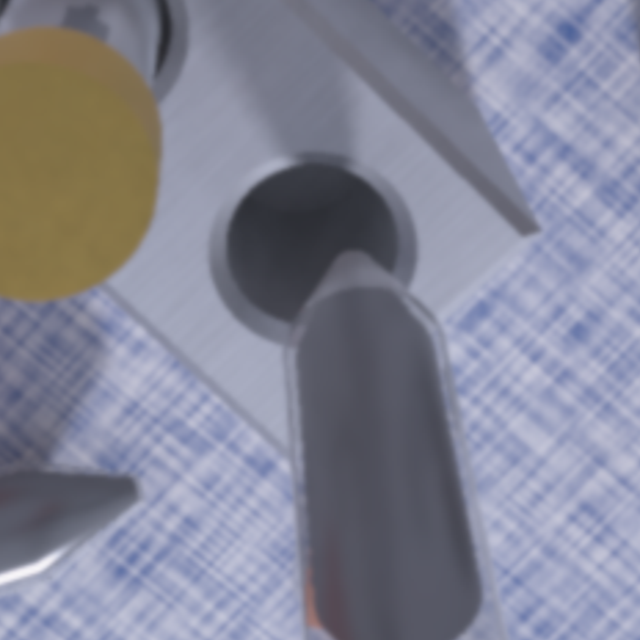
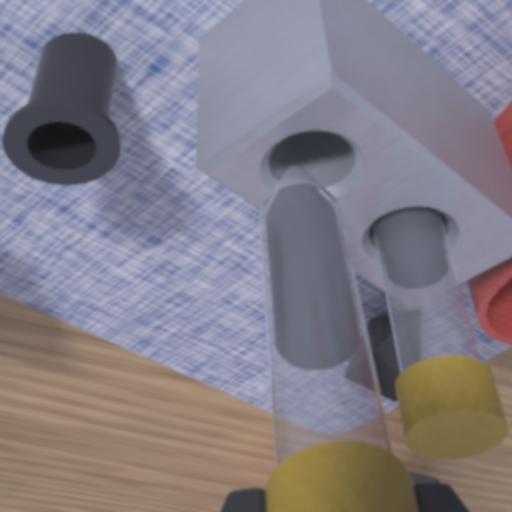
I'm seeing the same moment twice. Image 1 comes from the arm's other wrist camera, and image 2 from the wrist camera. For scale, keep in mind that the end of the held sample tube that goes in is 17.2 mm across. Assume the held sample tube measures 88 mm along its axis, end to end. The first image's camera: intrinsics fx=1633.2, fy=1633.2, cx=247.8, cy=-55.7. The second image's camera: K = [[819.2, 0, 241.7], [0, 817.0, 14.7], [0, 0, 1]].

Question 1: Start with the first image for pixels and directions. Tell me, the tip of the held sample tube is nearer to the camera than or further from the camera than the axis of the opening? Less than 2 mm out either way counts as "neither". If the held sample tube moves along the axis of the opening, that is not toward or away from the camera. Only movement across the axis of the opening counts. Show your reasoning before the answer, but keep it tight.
The first image: leading end at [352, 266], opening at [313, 252]
The second image: leading end at [294, 173], opening at [312, 167]
Let g be the gap along the axis, d the offset away from the first image's camera, and s the offset to the right in the first image
s ≈ 4.2 mm
In the first image it looks 2.2 mm out along the axis: 0.38 g + 0.92 d - 0.03 s = 2.2
In the second image it looks 0.9 mm out along the axis: 0.74 g - 0.67 d + 0.02 s = 0.9
Solving: g = 2.5 mm, d = 1.5 mm
Final answer: neither
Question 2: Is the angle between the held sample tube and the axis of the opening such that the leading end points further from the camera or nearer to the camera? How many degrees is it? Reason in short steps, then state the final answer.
If it were straight, the held sample tube would be seen about 23° from end-on
It's seen about 36° from end-on
Its back end leans 36 - 23 = 13° further from the camera, so its leading end points nearer to the camera
Final answer: 13 deg nearer
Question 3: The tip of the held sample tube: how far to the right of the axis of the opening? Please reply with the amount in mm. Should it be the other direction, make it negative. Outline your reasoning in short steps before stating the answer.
Leading end at [352, 266], opening at [313, 252]
Gap along the axis ≈ 2.4 mm
Pushed straight in, it lands at [351, 257]
Its miss has a component of 36.5 px to the right
Scale that way ≈ 8.72 px/mm
Offset = 36.5 / 8.72 = 4.2 mm
Final answer: 4.2
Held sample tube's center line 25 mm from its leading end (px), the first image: [373, 415]
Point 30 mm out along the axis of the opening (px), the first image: [330, 372]
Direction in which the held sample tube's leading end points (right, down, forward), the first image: [-0.02, -0.41, 0.91]
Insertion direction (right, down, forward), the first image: [-0.02, -0.20, 0.98]
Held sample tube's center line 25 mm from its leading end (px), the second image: [304, 248]
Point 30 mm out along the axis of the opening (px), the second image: [327, 280]
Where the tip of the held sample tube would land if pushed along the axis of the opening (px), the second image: [293, 165]
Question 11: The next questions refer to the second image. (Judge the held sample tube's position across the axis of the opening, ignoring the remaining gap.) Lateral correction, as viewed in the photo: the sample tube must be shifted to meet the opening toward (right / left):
Right
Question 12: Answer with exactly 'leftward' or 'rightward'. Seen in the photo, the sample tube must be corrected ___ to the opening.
rightward
